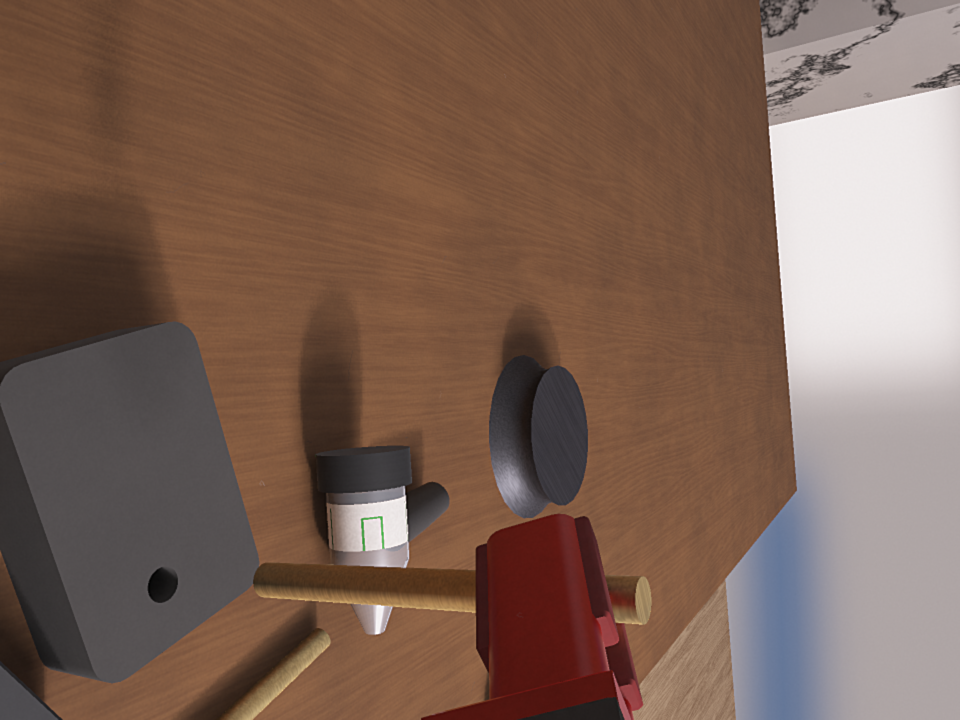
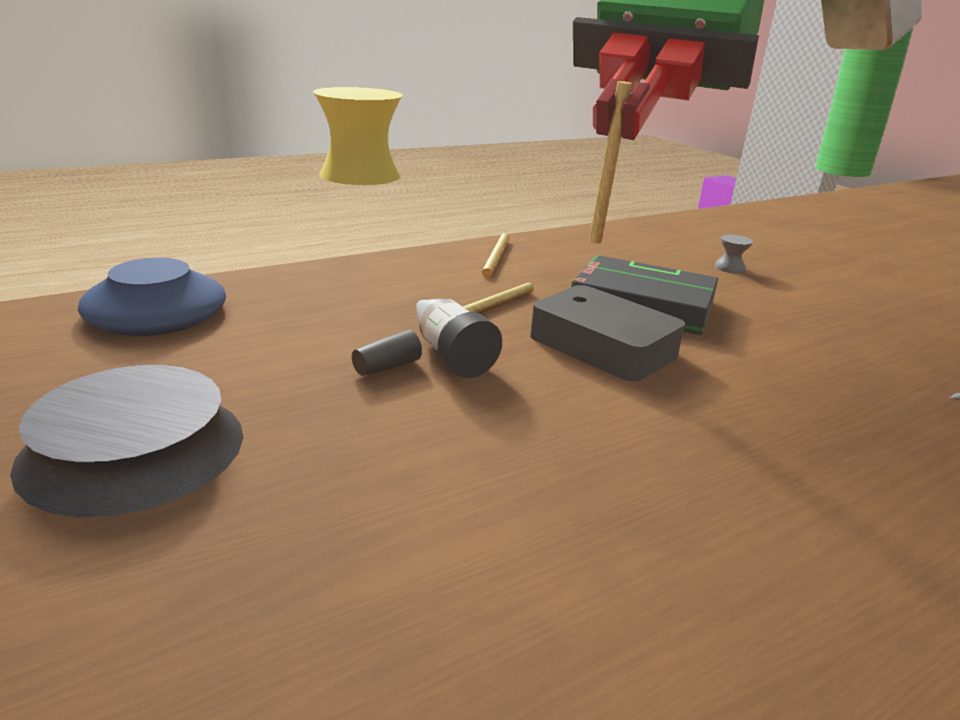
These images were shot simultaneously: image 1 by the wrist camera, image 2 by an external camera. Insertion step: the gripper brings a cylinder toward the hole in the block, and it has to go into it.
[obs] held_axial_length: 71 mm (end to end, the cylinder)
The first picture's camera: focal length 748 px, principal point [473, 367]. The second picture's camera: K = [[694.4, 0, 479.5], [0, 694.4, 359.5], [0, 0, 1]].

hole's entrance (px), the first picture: [163, 584]
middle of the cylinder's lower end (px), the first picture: [266, 579]
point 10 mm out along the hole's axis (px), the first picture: [196, 588]
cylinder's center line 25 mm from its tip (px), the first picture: [373, 585]
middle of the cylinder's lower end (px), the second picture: [595, 241]
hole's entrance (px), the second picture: [579, 299]
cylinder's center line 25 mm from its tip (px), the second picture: [605, 189]
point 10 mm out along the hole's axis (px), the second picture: [582, 280]
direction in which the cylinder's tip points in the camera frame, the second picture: [-0.10, 0.87, 0.48]
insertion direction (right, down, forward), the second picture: [-0.06, 0.88, 0.46]
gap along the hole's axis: 31 mm
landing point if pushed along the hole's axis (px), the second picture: [586, 301]
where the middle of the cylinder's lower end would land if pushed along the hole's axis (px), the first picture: [155, 568]

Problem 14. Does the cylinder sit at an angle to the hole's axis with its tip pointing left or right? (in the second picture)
left

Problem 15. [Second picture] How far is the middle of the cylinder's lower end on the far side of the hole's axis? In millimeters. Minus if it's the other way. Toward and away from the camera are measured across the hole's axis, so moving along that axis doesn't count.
-2

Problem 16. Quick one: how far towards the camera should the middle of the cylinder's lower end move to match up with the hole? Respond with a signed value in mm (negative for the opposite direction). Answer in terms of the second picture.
-2

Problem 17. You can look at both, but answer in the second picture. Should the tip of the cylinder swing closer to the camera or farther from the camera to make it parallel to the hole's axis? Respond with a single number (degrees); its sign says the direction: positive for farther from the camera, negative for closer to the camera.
-1
